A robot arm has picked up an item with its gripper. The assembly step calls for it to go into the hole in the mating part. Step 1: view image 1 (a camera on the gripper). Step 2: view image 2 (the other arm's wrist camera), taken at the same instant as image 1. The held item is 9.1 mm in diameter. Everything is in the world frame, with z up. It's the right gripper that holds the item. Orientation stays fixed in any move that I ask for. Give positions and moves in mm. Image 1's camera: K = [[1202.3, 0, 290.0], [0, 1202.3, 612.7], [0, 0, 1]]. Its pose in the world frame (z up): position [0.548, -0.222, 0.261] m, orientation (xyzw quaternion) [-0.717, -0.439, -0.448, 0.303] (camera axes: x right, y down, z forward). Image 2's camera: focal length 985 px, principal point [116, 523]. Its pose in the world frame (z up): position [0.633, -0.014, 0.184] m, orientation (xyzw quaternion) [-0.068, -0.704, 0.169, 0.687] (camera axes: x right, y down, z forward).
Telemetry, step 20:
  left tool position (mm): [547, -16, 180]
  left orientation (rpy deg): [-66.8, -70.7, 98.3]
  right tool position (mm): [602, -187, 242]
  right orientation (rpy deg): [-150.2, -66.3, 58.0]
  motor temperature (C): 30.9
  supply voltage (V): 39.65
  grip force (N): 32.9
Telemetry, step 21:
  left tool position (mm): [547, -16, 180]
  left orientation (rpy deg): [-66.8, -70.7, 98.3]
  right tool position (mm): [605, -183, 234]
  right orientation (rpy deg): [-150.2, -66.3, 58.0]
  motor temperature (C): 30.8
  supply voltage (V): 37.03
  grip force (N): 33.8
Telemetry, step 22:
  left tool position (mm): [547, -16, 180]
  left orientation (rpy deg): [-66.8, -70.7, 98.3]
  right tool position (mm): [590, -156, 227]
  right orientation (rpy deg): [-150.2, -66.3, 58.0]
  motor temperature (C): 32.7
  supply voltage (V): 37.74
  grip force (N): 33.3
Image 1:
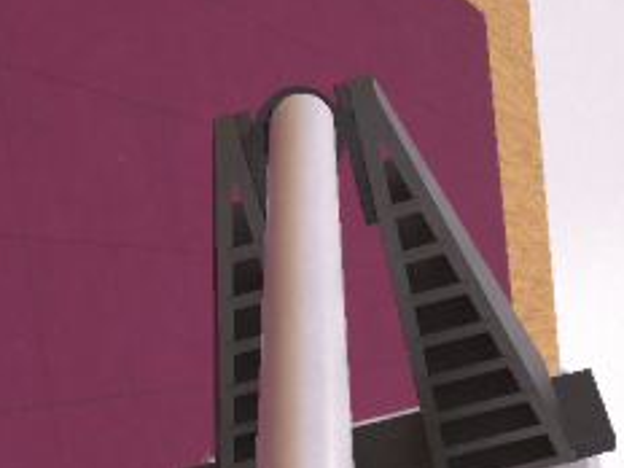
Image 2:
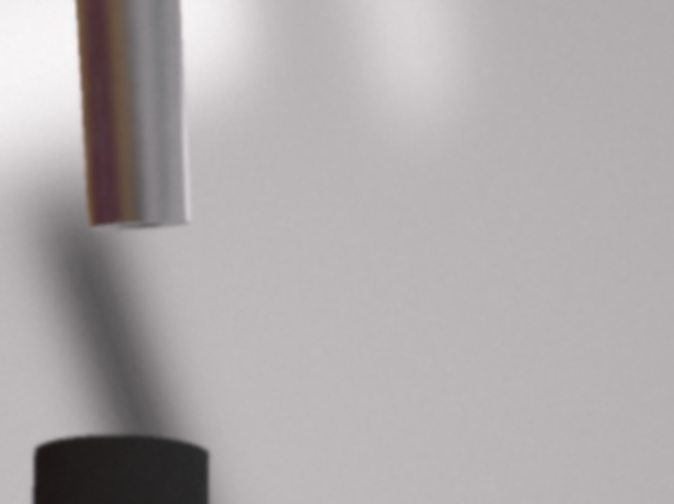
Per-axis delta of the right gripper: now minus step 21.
[-15, 27, -7]

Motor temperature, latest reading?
32.7 C

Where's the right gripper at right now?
[590, -156, 227]
